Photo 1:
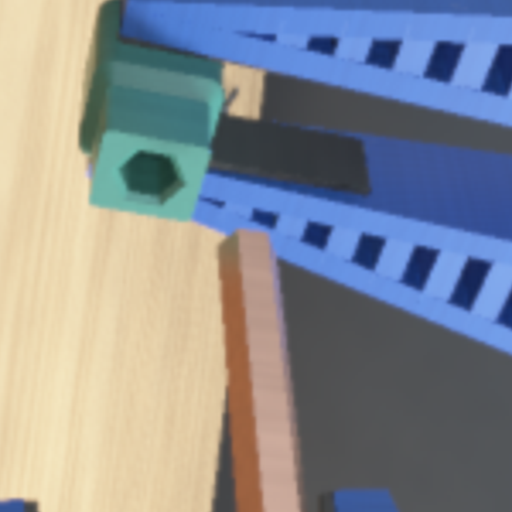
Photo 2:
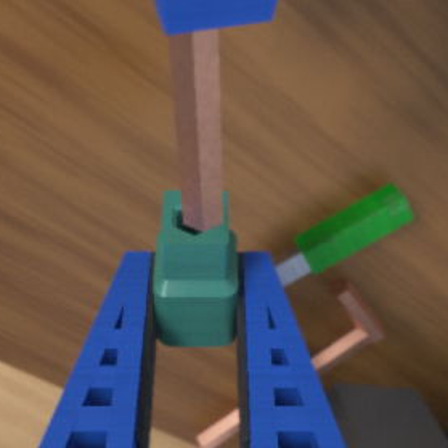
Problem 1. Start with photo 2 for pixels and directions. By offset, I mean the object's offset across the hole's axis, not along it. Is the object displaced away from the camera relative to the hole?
No

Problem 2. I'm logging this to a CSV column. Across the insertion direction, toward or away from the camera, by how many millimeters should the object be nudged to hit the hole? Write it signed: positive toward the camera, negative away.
-9.2

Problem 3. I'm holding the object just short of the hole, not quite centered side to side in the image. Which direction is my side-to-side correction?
Leftward.

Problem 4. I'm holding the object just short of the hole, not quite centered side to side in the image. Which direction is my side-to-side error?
Rightward.

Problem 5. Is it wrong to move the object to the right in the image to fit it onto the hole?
Yes

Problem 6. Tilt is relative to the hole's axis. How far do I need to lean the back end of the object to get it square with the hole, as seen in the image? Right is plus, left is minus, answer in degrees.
2°

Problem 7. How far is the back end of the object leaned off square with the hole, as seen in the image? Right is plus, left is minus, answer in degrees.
-2°

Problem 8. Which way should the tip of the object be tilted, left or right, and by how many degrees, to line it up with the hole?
Left, 2 degrees

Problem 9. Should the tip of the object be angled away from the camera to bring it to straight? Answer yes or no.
no

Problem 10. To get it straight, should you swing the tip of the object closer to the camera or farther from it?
closer

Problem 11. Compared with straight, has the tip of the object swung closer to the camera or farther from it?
farther
